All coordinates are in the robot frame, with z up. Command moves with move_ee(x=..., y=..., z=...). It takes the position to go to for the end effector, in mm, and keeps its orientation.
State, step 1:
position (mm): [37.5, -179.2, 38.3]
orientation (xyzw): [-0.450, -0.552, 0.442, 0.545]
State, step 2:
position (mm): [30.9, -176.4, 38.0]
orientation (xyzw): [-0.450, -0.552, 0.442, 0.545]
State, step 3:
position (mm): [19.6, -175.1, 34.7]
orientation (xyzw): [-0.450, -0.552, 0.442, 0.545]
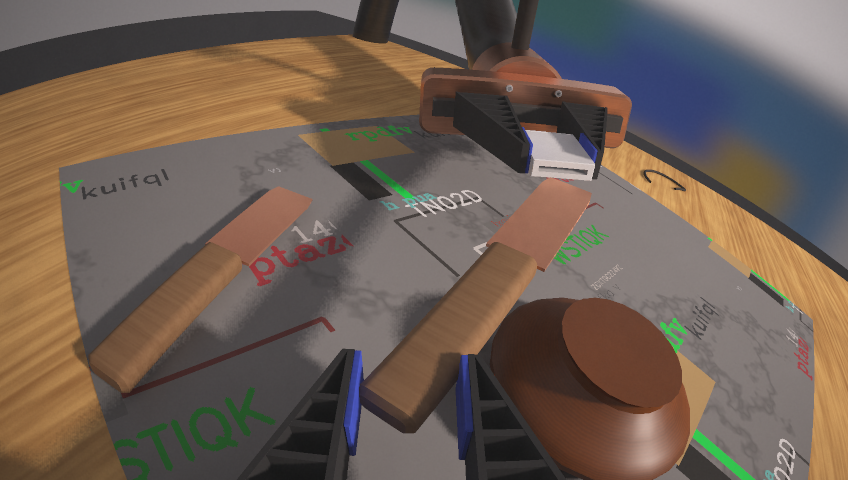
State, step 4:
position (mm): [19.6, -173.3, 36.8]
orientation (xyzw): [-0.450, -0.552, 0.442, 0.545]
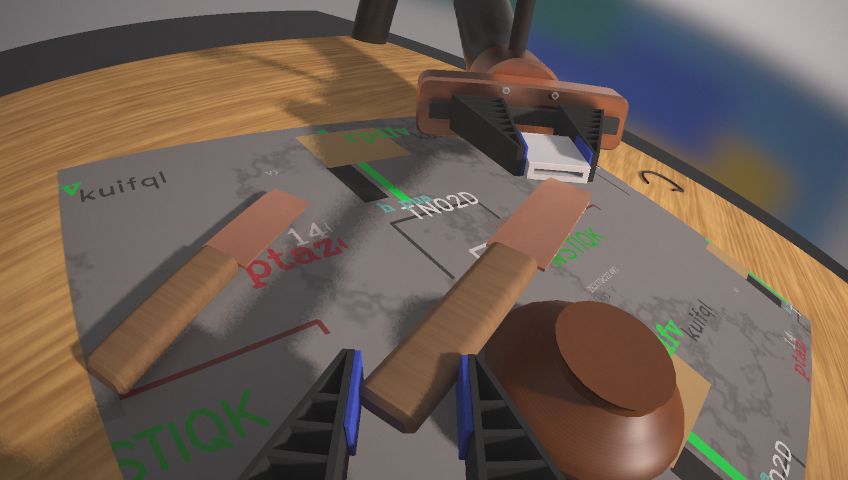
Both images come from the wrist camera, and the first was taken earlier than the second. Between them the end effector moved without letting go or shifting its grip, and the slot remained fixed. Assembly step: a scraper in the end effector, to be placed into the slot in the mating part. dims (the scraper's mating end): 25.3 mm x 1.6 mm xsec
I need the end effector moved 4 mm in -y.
move_ee(x=19.6, y=-177.3, z=36.8)
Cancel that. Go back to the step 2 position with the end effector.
move_ee(x=30.9, y=-176.4, z=38.0)
